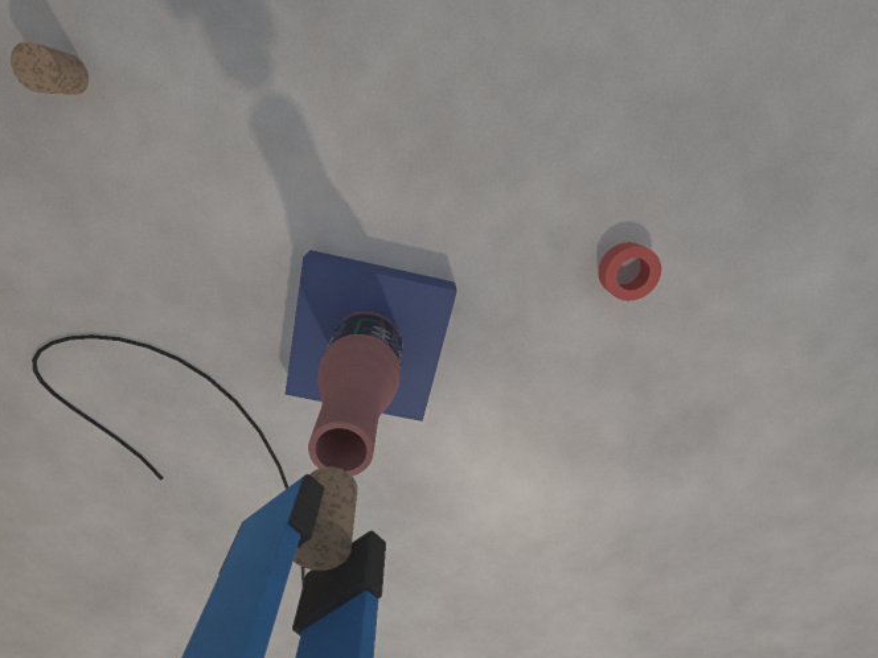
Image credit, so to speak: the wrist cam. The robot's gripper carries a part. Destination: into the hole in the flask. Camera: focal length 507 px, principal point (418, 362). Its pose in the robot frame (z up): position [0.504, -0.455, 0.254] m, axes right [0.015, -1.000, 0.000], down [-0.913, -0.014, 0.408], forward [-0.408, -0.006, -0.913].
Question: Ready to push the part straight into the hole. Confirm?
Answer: Yes. It's lined up and straight, so slide it straight in.

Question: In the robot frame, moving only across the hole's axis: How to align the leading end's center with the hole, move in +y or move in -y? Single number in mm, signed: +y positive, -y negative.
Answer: -0.1

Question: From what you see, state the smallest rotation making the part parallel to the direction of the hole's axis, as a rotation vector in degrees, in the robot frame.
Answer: [0, 0, 0]

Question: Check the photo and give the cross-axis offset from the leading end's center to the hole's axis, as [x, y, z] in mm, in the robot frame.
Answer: [0.1, -0.1, 0.0]

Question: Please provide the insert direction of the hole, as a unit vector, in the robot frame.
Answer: [0.00, 0.00, -1.00]
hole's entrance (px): (340, 450)
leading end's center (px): (331, 488)
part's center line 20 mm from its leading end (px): (318, 537)
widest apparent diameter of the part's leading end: 54 px
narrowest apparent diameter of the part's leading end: 43 px
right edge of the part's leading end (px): (357, 494)
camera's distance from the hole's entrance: 17.5 cm
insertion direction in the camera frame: [0.00, -0.41, 0.91]
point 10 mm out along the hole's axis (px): (336, 468)
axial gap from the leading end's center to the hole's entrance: 20.2 mm
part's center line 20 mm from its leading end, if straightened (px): (319, 537)
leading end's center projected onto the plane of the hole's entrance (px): (340, 450)
